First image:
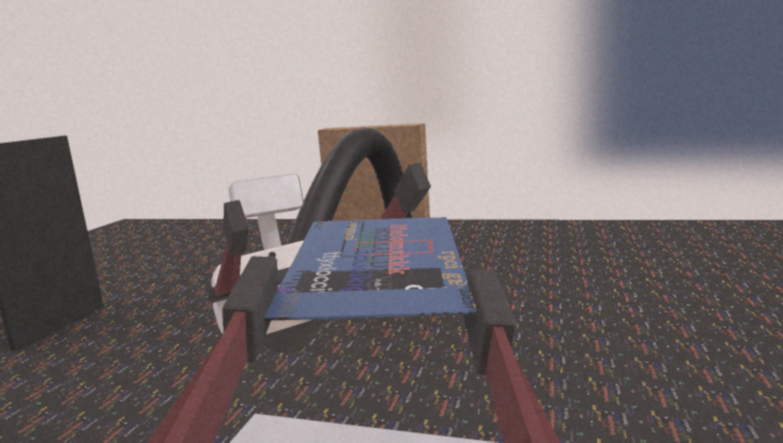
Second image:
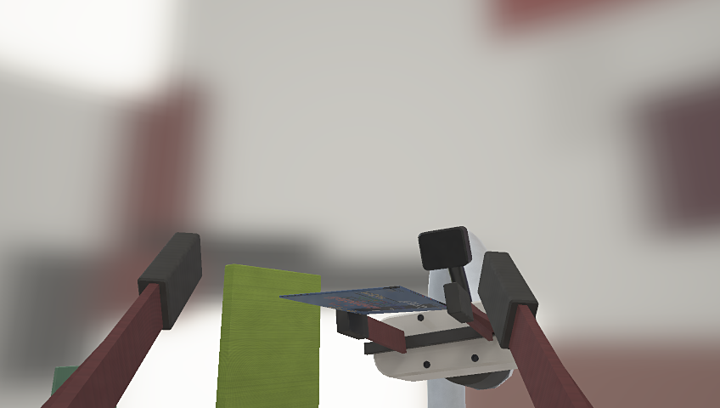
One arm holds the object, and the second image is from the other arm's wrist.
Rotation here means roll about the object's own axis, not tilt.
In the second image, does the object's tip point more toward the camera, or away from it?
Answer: Toward
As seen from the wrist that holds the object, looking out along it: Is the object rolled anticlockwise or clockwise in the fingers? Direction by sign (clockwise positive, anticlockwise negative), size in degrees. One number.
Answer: -6
